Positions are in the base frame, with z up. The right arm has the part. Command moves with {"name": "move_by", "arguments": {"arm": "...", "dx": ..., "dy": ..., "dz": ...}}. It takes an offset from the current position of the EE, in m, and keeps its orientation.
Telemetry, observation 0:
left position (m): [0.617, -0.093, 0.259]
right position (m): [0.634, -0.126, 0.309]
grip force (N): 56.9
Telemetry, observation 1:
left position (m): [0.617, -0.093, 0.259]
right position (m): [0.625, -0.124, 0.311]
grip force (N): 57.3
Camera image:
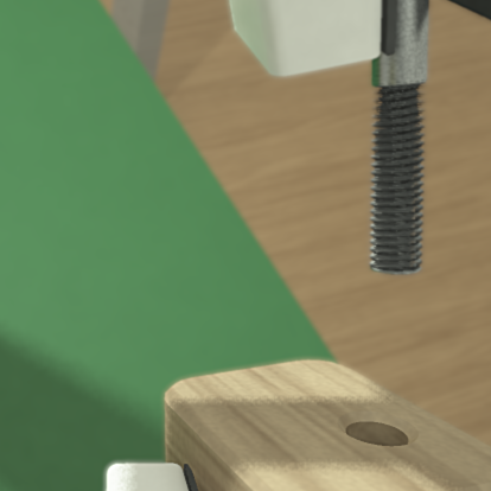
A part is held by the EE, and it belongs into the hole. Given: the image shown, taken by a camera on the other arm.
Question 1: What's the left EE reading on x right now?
0.617 m
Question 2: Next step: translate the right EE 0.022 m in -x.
{"name": "move_by", "arguments": {"arm": "right", "dx": -0.022, "dy": 0.000, "dz": 0.000}}
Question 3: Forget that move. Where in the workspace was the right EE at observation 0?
[0.634, -0.126, 0.309]
